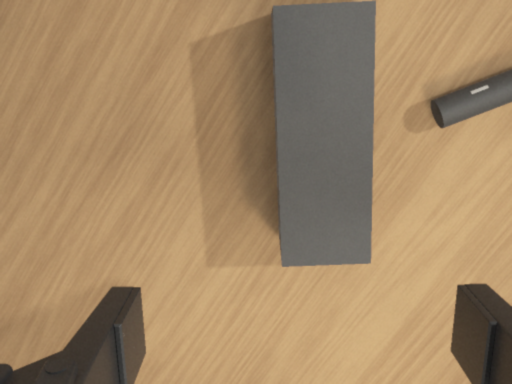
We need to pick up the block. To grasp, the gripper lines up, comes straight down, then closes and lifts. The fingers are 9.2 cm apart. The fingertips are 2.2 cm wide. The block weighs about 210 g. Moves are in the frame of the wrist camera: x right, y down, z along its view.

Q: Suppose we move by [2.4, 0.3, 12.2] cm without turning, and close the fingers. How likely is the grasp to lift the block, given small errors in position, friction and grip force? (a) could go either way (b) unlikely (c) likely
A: a

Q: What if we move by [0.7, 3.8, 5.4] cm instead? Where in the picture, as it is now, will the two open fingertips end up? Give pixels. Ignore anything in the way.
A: [191, 379] and [416, 377]

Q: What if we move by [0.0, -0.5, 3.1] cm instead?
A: [163, 283] and [418, 280]

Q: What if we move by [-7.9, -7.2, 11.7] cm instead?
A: [46, 130] and [217, 128]

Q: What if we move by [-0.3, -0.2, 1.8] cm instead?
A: [146, 301] and [422, 299]
